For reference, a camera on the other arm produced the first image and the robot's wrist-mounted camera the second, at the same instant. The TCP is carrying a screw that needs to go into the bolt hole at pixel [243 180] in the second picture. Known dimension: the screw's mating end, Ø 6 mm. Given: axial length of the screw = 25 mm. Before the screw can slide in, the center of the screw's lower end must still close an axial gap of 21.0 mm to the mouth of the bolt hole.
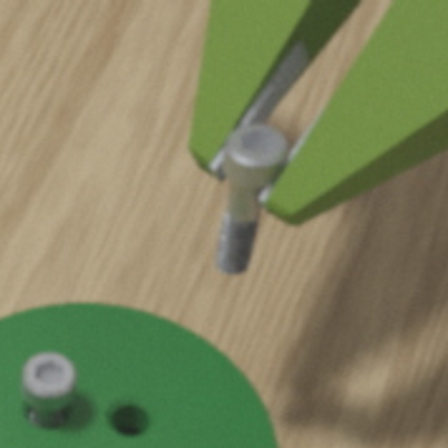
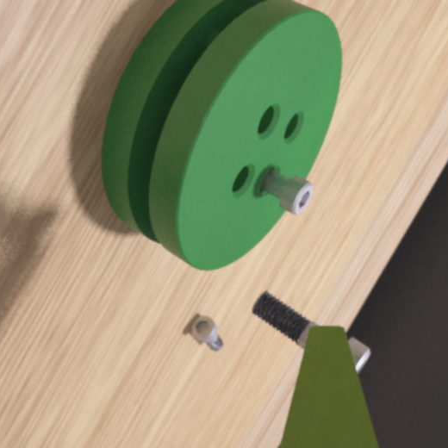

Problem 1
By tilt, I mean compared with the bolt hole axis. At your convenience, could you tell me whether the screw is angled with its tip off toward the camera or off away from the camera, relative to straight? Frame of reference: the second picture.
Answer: Toward

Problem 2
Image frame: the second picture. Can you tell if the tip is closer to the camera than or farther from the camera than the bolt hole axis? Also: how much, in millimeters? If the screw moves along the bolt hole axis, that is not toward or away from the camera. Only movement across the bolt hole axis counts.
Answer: 7.8 mm closer

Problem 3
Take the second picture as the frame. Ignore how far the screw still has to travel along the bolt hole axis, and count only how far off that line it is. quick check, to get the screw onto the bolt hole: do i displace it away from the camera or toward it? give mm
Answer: away from the camera, 7.8 mm

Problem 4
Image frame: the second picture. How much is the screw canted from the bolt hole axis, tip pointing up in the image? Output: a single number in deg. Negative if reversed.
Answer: 2

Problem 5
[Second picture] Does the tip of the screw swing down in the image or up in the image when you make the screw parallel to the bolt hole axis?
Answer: down

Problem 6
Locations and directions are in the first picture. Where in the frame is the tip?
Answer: [232, 263]

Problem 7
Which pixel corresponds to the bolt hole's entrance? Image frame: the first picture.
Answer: [131, 416]

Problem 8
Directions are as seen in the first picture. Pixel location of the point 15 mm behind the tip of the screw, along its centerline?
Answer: [246, 193]

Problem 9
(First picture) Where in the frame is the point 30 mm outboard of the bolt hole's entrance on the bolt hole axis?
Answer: [150, 303]

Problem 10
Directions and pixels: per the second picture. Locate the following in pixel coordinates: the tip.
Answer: [259, 301]

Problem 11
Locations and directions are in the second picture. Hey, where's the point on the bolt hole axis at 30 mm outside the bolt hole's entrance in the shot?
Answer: [353, 241]

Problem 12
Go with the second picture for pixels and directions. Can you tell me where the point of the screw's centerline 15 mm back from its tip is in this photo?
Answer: [318, 342]

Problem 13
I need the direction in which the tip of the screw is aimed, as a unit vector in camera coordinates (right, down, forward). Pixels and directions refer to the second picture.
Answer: [-0.80, -0.51, 0.31]

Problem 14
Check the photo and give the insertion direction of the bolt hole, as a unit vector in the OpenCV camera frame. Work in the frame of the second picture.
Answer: [-0.81, -0.47, 0.35]

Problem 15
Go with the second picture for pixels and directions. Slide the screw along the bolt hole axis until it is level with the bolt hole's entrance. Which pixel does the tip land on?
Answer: [183, 253]

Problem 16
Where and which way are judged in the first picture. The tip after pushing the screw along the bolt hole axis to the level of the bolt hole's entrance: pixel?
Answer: [212, 343]
